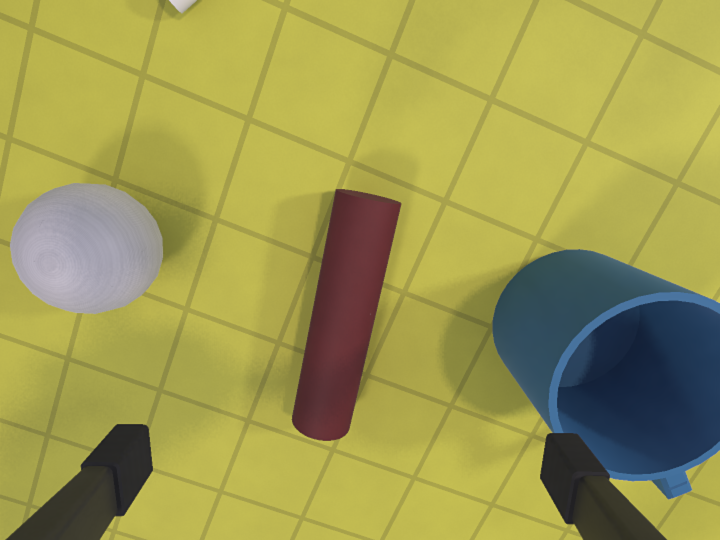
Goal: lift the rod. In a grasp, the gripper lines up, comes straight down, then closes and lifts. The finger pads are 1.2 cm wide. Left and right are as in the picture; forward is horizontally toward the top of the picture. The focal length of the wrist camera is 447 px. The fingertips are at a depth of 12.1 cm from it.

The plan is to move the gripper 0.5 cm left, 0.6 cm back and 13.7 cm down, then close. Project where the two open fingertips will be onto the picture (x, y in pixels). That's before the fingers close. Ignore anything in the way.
[250, 302] and [435, 307]

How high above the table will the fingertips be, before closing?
0.3 cm

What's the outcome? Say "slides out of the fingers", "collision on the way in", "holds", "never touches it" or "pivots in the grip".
holds
